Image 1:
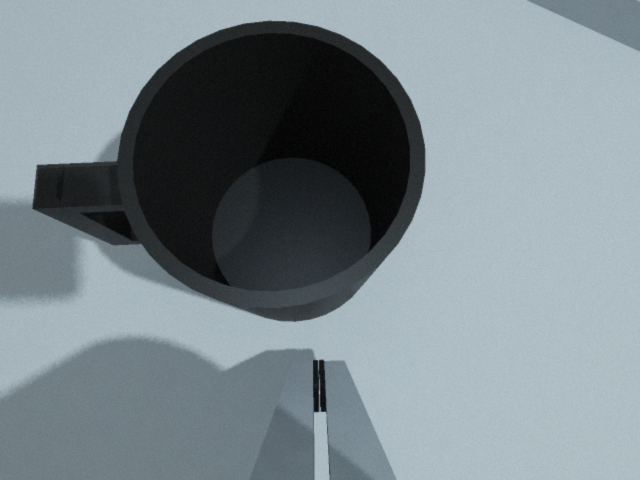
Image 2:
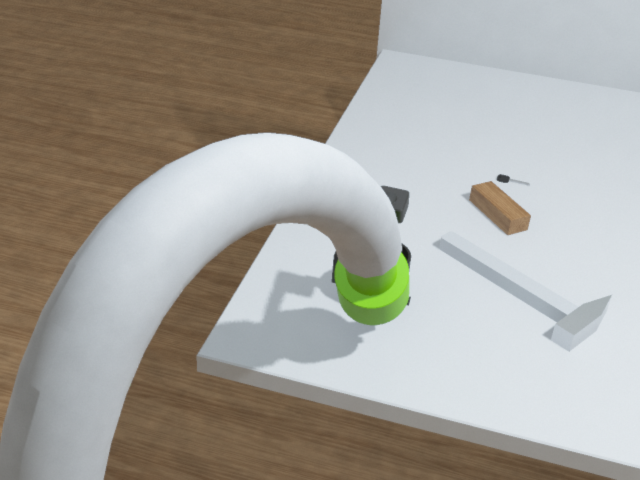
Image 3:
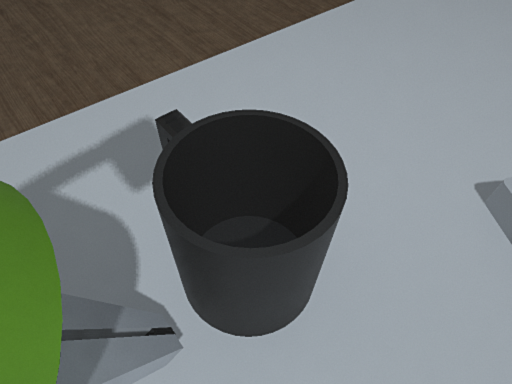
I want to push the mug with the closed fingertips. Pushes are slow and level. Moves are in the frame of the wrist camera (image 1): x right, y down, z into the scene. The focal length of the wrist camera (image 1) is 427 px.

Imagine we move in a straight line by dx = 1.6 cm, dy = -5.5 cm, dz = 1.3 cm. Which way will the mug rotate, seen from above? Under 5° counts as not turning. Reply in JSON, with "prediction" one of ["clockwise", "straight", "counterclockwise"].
{"prediction": "counterclockwise"}

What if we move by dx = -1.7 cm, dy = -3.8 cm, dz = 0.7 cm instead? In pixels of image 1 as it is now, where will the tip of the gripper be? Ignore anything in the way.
[271, 259]

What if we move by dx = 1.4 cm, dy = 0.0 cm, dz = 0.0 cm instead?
[359, 372]
